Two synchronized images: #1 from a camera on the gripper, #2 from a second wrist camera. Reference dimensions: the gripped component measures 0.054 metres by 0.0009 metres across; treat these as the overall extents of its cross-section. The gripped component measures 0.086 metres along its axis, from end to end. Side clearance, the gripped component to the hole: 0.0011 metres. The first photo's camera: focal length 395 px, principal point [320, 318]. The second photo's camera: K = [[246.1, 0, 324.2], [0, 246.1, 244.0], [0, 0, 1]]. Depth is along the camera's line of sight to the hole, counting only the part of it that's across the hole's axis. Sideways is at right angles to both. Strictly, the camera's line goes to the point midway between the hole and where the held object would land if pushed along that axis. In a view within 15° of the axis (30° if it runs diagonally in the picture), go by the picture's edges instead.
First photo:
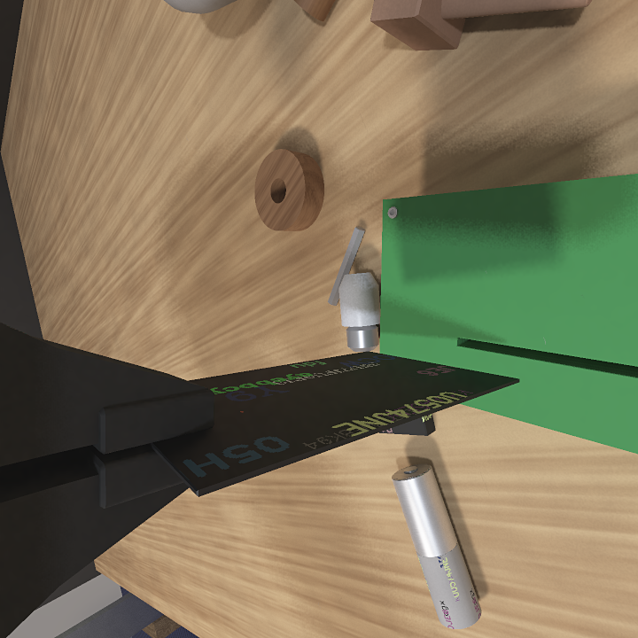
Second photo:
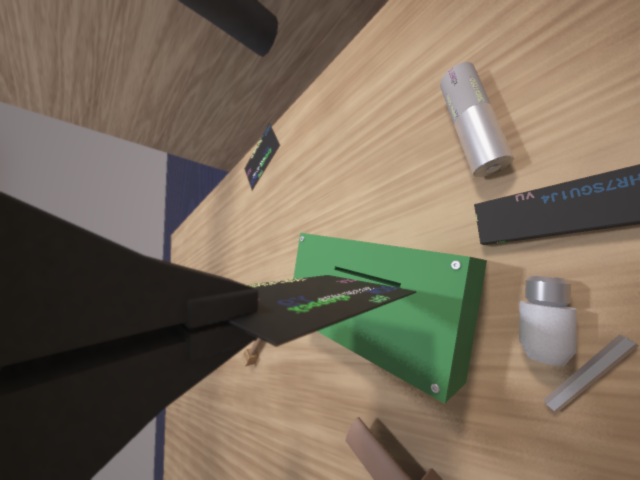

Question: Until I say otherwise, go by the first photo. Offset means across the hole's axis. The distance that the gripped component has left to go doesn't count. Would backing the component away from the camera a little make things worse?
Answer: Yes
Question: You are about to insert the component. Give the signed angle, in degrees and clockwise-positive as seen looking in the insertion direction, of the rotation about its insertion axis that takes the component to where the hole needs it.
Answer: +4°
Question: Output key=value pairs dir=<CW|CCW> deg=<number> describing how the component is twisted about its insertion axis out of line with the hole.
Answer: dir=CCW deg=4
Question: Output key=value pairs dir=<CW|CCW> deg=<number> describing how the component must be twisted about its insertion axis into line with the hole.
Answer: dir=CW deg=4
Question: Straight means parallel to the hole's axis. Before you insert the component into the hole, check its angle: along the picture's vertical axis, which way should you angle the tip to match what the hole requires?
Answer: Up
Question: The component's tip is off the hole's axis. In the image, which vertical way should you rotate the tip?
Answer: Up
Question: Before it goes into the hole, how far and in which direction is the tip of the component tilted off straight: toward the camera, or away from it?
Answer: 3° toward the camera
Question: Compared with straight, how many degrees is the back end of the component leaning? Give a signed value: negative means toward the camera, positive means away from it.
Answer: +3°
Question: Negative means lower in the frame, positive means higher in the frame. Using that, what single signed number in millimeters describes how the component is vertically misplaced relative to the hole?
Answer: +13 mm
